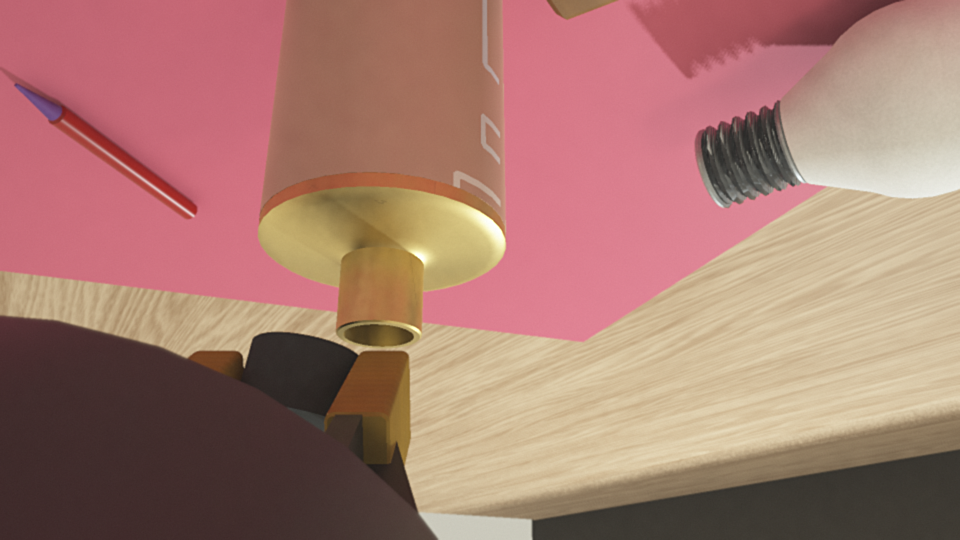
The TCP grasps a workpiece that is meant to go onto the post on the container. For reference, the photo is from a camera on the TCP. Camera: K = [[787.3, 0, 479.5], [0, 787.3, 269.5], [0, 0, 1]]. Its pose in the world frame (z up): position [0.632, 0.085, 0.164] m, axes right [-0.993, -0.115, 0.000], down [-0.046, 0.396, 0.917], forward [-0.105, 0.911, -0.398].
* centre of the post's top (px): (378, 335)
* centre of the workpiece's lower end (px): (308, 350)
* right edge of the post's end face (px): (421, 338)
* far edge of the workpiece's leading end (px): (309, 365)
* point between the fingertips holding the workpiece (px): (302, 397)
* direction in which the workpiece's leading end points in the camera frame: [0.14, -0.91, 0.40]
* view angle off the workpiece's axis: 74.3 degrees
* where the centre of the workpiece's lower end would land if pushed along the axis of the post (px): (309, 334)
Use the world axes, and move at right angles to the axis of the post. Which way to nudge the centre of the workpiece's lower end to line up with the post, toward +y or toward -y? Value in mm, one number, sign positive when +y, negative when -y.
-0.5
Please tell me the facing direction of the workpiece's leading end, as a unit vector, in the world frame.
[-0.14, -0.01, -0.99]
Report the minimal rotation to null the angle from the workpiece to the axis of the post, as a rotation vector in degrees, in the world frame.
[0, -8, 0]
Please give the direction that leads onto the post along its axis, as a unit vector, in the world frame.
[0.00, 0.00, -1.00]
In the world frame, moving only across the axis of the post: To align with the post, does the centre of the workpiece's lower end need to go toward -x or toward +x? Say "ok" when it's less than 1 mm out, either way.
-x
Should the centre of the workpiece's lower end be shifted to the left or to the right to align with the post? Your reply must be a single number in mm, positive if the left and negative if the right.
-14.1
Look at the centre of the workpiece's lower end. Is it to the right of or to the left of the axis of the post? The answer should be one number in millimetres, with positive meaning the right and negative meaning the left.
-14.1
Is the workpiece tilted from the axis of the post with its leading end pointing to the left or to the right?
right
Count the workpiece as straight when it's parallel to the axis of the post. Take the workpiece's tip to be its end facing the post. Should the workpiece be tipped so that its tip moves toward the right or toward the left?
Its tip should move toward the left.
